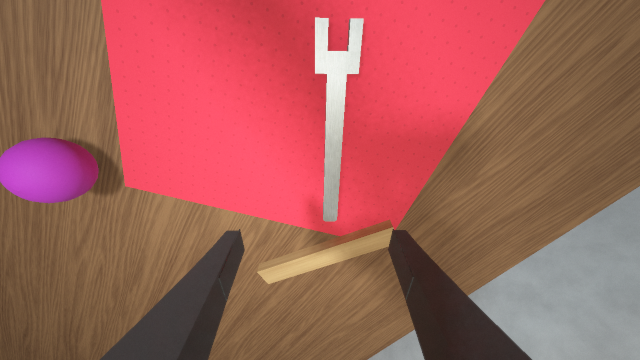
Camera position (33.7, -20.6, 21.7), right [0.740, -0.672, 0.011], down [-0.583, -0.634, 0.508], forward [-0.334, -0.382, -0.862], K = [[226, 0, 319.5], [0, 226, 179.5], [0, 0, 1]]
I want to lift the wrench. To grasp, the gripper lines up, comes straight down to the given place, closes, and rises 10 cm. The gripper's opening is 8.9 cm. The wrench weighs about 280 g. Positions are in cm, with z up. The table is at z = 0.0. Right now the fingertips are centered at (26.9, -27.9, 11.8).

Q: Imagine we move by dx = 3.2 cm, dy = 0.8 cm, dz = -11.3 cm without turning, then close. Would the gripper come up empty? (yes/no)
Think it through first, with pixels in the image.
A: Open fingertips: (289, 132) and (381, 133)
Their height above the table: 0.5 cm
Way in: clear.
The fingers overlap it by 0.5 cm from their tips.
Width at the pads: 1.6 cm
Once gripped, the pads press on it head-on.
Weight: about 280 g
Center of mass: (333, 132), 0.1 cm horizontally from the middle of where it's gripped
The pads can hold that.
Answer: no
